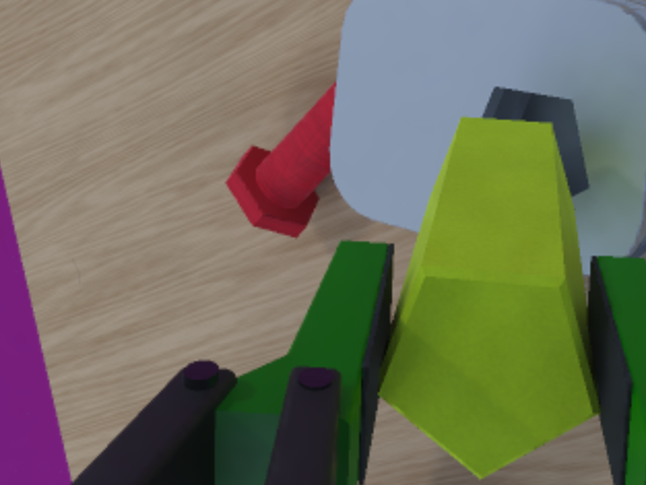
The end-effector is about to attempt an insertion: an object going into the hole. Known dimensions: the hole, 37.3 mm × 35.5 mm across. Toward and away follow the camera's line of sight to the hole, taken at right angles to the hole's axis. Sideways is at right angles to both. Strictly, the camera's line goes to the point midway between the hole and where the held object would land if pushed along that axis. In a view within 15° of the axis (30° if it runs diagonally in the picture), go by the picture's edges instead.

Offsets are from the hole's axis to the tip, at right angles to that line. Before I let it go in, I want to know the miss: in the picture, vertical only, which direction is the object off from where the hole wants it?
Down
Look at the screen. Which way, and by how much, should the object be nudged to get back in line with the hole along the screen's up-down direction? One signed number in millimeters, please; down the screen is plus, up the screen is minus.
-5 mm
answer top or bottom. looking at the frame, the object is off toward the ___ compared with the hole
bottom
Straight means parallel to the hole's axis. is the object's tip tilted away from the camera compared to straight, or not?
yes
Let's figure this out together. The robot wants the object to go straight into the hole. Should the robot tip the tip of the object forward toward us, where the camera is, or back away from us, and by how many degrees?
Forward toward us, 19 degrees.
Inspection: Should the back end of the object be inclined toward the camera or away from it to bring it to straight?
The back end should be inclined 19° away from the camera.
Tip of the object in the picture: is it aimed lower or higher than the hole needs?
higher
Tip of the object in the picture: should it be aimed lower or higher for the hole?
lower
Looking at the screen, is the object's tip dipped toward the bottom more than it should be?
No
